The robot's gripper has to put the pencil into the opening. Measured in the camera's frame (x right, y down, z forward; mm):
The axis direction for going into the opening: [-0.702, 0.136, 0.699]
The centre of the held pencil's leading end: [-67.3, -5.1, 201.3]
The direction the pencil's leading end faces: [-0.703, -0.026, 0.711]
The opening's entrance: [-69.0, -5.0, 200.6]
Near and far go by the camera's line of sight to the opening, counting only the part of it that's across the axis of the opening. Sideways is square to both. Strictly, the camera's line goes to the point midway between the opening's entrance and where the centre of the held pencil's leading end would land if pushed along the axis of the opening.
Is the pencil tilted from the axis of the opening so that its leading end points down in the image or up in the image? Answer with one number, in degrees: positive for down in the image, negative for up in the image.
-9
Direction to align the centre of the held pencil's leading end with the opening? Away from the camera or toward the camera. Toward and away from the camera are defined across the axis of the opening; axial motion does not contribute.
toward
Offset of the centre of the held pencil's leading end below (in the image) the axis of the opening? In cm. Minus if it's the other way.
+0.06
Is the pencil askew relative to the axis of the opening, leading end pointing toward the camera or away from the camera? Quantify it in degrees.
away, 3°
